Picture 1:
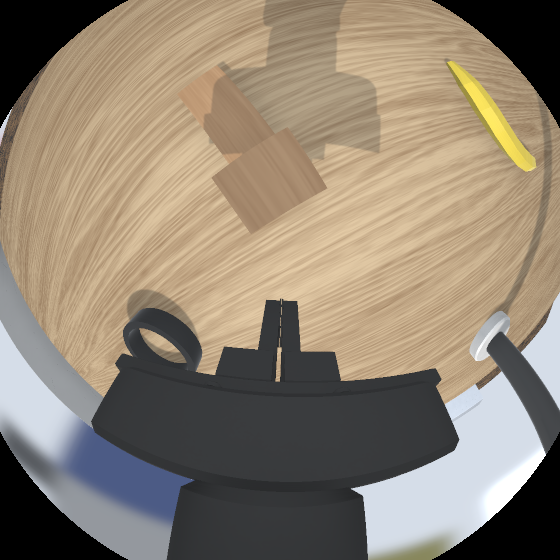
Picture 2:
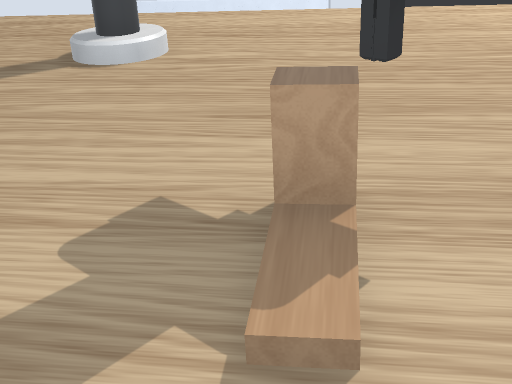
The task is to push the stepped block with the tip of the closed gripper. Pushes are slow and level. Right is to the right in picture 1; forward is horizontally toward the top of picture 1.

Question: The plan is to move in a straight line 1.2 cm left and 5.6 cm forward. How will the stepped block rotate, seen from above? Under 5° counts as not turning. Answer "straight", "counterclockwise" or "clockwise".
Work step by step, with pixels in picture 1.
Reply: The push goes from (281, 309) to (252, 191).
In picture 1, it goes mostly up.
The center of mass is at (254, 154). Projected to the push's height, it's at (241, 141).
The push's line passes through the center of mass.
Pushing up, through the center of mass, slides it with almost no turn.
Answer: straight
